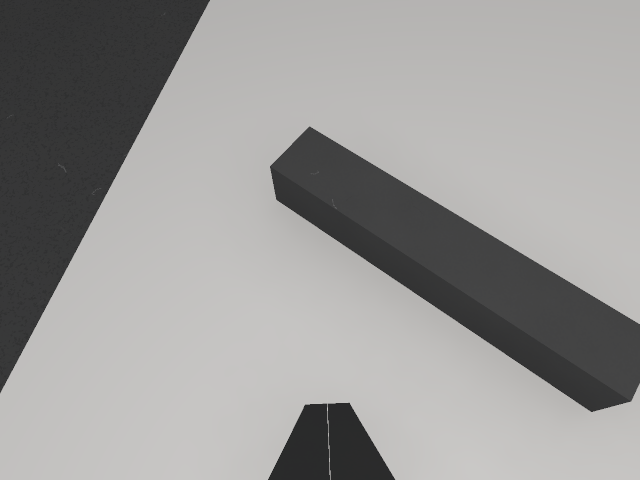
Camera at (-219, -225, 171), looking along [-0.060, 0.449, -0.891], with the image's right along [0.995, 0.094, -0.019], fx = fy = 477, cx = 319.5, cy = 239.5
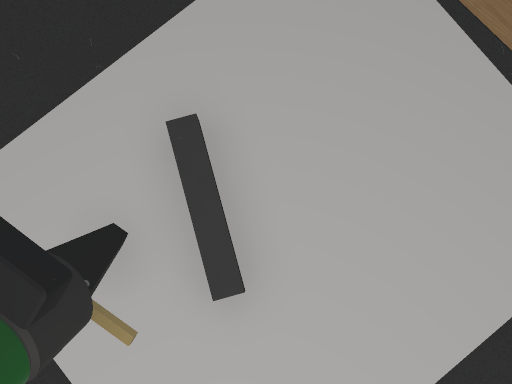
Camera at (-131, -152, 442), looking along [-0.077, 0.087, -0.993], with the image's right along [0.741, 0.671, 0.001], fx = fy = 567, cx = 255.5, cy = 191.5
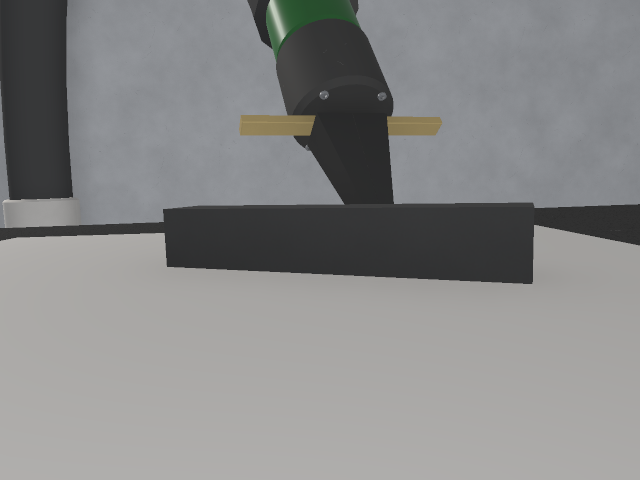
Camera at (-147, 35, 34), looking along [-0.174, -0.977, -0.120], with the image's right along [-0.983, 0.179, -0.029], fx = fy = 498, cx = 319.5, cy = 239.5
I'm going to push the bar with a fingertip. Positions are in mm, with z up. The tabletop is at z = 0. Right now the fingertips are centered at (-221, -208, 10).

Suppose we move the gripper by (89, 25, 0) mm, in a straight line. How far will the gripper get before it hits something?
About 67 mm
